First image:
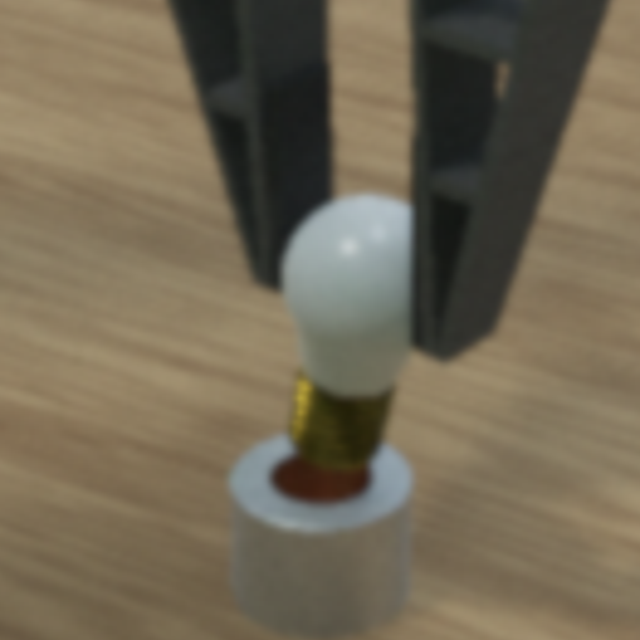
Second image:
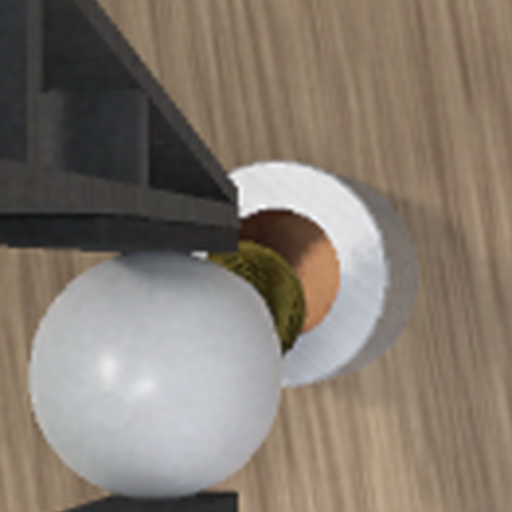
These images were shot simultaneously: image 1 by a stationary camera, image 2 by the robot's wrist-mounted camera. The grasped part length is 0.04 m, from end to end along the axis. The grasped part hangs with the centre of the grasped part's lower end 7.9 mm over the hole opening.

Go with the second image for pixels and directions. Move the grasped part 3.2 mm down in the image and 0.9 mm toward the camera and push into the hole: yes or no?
No. That move goes the wrong way. Swing the grasped part's back end 12° up in the image, pivoting on its leading end. Move the grasped part 3.2 mm up in the image and 0.9 mm toward the camera. Then guide it straight in.
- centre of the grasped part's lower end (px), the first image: (334, 440)
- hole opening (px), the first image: (321, 476)
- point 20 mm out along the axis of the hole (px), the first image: (321, 356)
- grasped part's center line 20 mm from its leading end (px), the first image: (357, 330)
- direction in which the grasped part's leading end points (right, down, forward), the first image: [-0.23, 0.79, 0.57]
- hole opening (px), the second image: (275, 274)
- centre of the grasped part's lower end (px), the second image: (247, 303)
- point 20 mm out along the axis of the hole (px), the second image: (222, 272)
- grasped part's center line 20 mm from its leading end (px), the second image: (188, 349)
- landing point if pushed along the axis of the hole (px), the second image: (267, 302)
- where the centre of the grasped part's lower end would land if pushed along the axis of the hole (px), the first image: (334, 487)
